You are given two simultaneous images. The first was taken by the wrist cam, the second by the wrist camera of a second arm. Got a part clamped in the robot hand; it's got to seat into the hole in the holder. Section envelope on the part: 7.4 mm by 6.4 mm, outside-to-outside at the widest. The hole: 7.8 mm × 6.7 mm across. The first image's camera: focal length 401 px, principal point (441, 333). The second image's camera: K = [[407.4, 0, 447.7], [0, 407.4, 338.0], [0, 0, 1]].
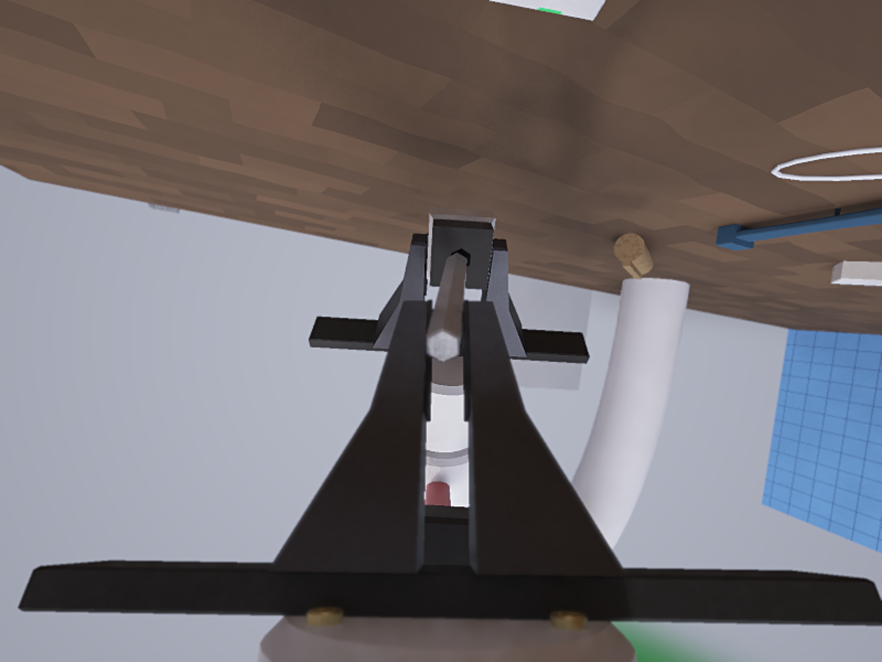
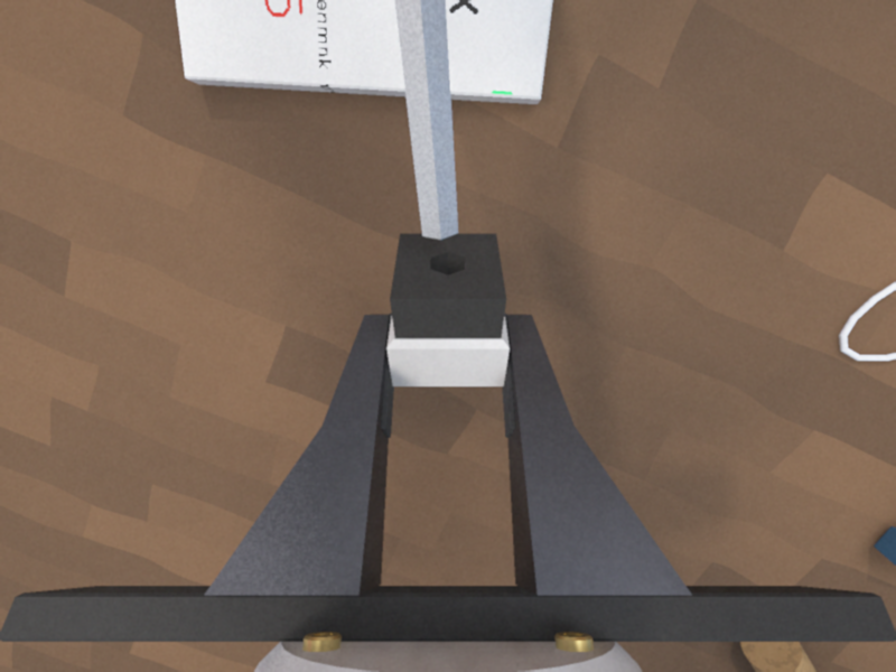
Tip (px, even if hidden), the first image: (456, 263)
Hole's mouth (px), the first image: (460, 259)
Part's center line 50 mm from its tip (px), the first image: (446, 323)
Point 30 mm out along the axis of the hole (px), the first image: (463, 293)
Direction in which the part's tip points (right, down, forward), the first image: [0.08, -0.42, 0.91]
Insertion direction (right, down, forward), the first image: [0.02, -0.48, 0.88]
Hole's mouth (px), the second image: (448, 263)
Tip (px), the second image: (440, 231)
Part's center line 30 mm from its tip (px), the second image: (422, 25)
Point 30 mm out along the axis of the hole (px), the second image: (448, 84)
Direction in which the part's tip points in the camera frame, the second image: [0.07, 0.75, 0.66]
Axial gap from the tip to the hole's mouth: 6.4 mm
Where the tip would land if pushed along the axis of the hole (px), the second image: (440, 261)
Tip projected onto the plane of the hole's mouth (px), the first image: (456, 257)

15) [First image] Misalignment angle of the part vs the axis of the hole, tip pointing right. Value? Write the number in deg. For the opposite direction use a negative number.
3

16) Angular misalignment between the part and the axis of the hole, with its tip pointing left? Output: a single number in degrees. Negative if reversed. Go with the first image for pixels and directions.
-3

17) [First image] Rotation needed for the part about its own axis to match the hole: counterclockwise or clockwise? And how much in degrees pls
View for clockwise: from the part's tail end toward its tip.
Clockwise, 4 degrees

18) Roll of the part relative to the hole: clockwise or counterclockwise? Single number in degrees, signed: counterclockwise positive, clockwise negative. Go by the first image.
4

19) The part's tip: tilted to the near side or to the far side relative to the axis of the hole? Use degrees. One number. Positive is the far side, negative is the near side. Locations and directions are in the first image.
4

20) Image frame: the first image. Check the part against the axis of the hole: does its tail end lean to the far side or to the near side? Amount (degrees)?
Near side, 4 degrees

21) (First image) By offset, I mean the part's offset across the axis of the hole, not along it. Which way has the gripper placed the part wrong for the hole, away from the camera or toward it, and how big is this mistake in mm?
Toward the camera, 0.8 mm.

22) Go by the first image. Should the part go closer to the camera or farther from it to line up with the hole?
Farther

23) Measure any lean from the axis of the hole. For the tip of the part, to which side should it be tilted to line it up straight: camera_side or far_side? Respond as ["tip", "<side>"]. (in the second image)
["tip", "far_side"]
